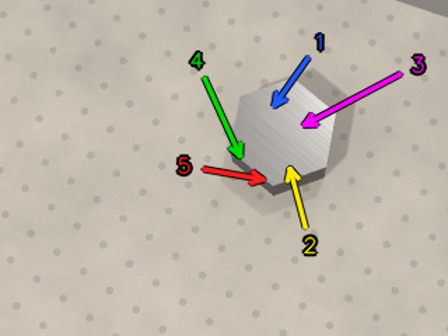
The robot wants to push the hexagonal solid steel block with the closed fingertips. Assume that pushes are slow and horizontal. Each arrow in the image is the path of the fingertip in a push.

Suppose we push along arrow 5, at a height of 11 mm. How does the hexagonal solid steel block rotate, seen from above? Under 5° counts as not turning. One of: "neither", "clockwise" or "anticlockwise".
anticlockwise
